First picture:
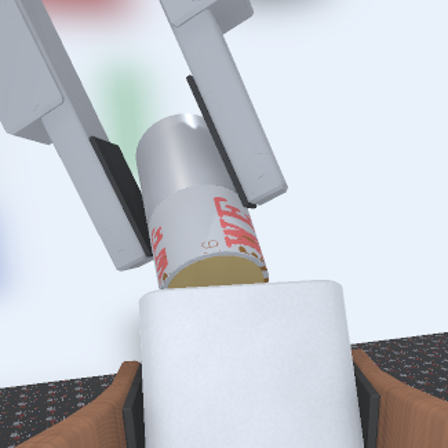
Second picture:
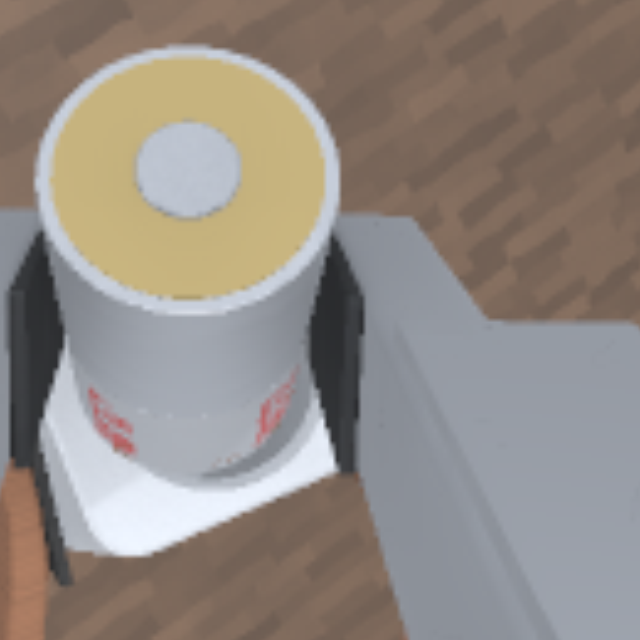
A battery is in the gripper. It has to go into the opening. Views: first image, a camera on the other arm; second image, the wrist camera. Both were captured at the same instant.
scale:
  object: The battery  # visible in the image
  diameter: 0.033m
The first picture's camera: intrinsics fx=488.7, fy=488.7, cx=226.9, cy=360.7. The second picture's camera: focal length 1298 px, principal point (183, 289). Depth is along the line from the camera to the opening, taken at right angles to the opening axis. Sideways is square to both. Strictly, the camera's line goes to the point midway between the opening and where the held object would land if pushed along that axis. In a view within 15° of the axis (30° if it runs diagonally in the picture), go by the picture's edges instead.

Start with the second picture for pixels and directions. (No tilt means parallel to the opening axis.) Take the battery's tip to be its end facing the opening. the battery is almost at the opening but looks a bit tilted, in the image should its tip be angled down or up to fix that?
its tip should be angled up.
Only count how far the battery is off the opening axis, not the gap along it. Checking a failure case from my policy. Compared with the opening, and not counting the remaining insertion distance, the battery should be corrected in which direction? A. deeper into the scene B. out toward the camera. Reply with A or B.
A
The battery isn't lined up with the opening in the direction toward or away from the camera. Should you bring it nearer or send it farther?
Farther
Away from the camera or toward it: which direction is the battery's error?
Toward the camera.
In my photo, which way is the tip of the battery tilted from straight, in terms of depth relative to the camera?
Away from the camera
